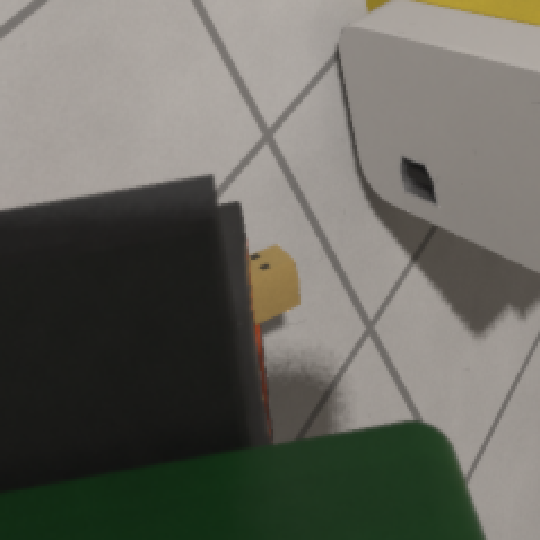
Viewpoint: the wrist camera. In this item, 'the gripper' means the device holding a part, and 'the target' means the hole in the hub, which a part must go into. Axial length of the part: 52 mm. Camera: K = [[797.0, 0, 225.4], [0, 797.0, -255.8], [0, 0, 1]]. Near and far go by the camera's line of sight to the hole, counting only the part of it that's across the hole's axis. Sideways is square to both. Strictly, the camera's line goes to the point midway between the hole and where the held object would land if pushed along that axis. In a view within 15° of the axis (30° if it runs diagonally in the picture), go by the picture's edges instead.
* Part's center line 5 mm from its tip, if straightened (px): (266, 287)
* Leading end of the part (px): (287, 271)
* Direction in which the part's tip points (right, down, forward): [0.87, -0.02, 0.50]
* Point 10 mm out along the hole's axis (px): (386, 203)
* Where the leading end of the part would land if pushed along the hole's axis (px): (420, 168)
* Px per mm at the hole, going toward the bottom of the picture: 5.4
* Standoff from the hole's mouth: 38.6 mm
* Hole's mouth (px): (417, 179)
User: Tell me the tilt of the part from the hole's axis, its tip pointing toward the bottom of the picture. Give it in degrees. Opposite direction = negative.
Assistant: 12
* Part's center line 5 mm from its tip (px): (264, 281)
